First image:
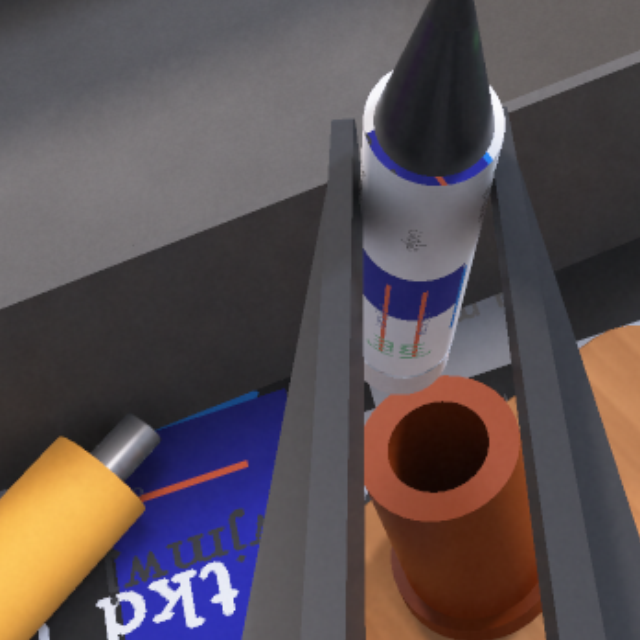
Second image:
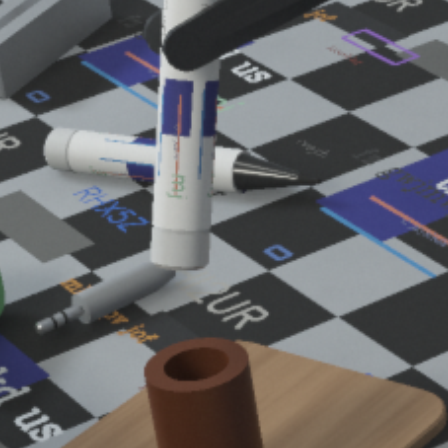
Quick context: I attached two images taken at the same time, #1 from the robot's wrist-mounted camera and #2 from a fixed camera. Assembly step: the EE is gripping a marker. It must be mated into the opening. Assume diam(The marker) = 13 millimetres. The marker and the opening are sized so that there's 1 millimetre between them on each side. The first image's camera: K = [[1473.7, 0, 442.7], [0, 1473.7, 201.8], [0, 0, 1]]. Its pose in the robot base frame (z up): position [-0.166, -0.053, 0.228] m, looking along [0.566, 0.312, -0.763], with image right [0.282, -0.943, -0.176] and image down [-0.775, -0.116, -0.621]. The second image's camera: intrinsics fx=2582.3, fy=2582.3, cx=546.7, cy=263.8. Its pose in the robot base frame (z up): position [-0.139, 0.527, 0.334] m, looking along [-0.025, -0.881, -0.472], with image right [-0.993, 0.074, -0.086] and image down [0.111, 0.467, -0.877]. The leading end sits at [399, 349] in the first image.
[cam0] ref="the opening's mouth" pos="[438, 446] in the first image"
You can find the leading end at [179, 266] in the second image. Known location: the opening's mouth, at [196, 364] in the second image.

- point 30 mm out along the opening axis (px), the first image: [397, 331]
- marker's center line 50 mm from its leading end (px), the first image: [423, 195]
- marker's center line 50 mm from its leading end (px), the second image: [191, 43]
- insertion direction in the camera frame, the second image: [0.09, 0.88, 0.47]
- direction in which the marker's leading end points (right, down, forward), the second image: [-0.08, 0.98, 0.17]
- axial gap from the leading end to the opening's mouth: 25.8 mm
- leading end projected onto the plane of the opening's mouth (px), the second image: [196, 365]
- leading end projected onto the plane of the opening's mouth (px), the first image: [434, 446]
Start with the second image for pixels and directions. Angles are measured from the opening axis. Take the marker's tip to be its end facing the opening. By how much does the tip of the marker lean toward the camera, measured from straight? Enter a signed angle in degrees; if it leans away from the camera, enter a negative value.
17°
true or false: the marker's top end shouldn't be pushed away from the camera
true
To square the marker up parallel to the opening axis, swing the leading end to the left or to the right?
right
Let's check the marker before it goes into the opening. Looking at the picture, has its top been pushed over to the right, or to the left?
Right
